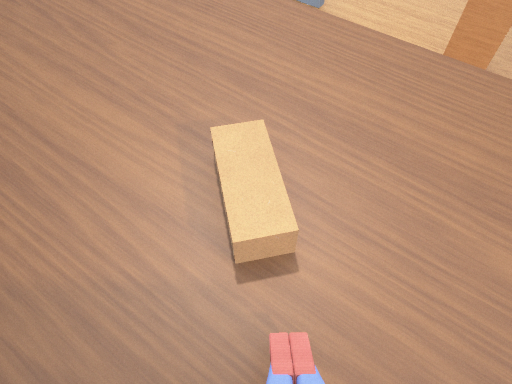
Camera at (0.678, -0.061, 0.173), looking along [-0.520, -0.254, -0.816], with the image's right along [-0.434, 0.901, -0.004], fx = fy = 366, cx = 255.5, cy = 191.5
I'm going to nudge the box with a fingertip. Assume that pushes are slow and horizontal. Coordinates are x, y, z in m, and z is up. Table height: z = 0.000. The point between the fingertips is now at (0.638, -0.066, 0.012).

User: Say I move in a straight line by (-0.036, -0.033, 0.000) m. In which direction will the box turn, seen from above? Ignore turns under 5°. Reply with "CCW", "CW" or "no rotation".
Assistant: no rotation
